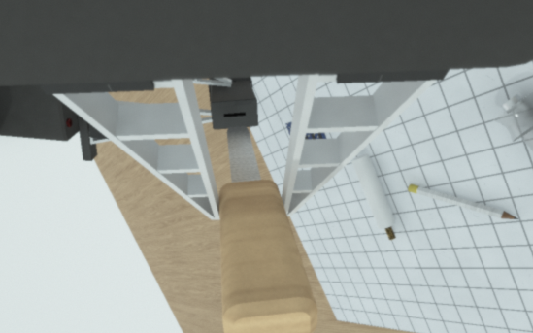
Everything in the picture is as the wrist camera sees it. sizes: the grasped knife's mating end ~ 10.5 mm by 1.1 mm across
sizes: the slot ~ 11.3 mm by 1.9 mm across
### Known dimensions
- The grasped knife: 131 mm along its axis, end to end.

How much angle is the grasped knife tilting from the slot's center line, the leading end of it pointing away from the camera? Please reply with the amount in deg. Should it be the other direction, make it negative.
0.3
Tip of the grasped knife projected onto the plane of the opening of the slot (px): (235, 120)
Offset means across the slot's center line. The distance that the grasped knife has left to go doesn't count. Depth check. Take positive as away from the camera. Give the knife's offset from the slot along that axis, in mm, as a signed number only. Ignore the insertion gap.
+3
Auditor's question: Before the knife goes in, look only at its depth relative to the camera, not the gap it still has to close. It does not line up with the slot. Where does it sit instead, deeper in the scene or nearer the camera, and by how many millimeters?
Deeper in the scene, 3 mm
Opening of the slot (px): (234, 114)
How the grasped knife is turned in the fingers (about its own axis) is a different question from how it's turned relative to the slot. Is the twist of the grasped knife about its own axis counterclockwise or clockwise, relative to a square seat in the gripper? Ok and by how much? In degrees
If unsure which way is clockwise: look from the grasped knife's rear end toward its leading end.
Counterclockwise, 1.4°
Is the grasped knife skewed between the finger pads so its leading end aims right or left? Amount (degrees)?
Left, 3.7°
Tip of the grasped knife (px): (237, 127)
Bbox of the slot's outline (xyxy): [223, 111, 245, 117]
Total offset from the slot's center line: 3 mm
